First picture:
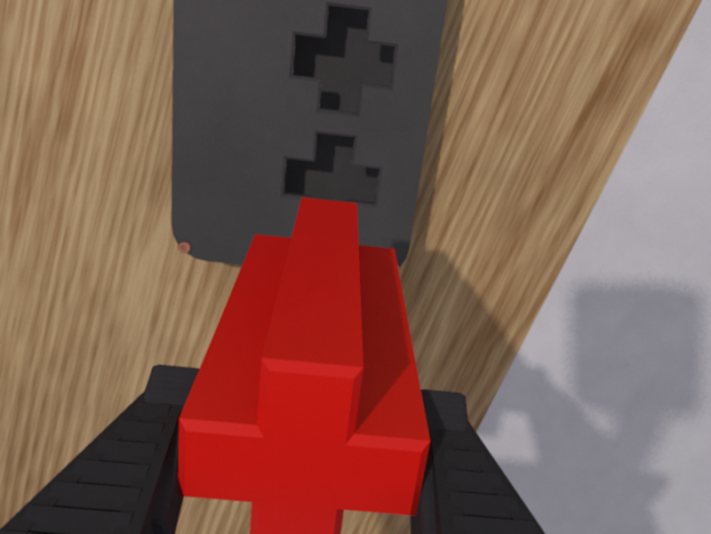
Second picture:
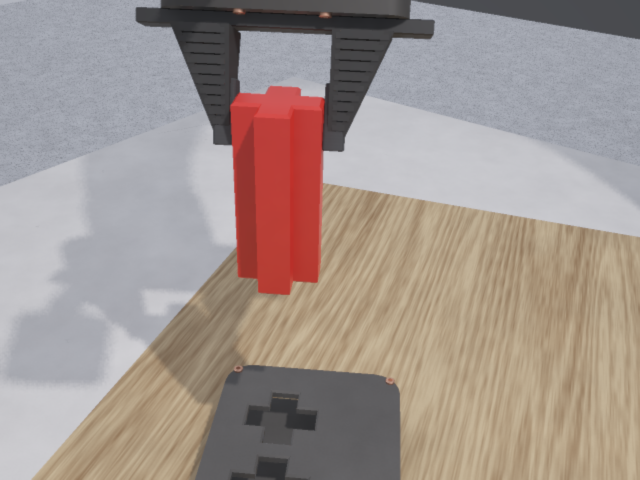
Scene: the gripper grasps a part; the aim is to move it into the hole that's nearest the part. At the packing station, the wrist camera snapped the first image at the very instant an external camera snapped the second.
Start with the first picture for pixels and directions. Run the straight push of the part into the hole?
Yes. It's lined up and straight, so guide it straight in.

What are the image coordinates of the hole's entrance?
[331, 182]

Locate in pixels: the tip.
[322, 264]

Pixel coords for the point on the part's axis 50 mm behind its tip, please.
[312, 360]

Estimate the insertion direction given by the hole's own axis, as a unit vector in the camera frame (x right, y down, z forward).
[-0.01, -0.37, 0.93]

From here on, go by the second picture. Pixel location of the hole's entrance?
[281, 416]

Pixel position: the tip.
[279, 273]

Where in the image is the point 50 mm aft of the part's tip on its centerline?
[279, 173]

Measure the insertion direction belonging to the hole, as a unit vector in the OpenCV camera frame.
[-0.02, 0.86, 0.51]

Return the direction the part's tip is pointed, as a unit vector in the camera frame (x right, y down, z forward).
[-0.02, 0.87, 0.50]

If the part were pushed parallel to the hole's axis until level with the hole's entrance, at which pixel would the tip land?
[281, 416]

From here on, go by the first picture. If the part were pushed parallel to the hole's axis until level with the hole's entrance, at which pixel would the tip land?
[331, 182]
